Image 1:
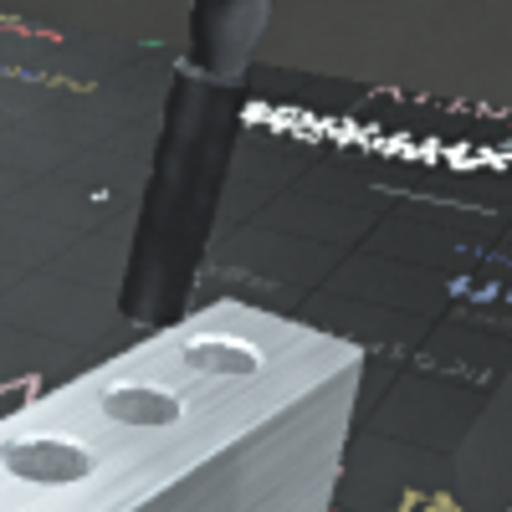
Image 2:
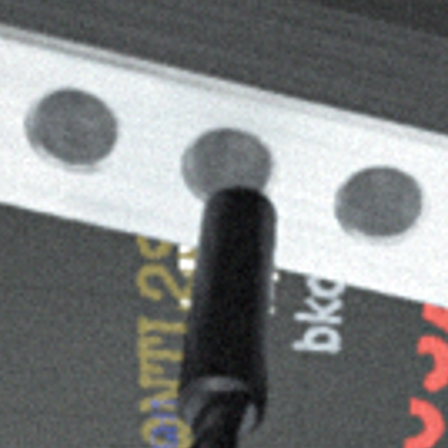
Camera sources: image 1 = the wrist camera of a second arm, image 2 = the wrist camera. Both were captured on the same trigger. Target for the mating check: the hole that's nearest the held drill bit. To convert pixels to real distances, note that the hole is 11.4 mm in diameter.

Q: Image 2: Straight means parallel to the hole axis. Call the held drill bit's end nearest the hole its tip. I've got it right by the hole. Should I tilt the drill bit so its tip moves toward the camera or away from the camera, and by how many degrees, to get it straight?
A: Tip away from the camera, 6°
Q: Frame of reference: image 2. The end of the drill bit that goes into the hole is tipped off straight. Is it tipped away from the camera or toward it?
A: toward
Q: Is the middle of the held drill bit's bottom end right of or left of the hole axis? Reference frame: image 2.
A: right
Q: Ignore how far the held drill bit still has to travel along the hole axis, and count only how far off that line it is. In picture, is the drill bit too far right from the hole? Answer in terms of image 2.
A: Yes
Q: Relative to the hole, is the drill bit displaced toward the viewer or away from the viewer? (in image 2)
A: Toward the viewer
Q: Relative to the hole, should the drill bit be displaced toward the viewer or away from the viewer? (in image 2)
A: Away from the viewer
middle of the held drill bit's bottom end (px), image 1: (150, 316)
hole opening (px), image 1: (141, 401)
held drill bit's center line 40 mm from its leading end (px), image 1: (229, 12)
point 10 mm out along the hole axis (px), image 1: (149, 337)
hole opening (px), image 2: (229, 169)
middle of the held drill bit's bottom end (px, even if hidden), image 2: (240, 211)
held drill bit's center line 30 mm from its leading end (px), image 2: (223, 387)
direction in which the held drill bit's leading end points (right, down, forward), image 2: [0.02, -0.69, 0.73]
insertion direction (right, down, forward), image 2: [0.05, -0.60, 0.80]
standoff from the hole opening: 11.8 mm
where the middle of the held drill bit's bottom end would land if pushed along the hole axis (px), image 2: (248, 163)
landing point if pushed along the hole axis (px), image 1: (141, 392)
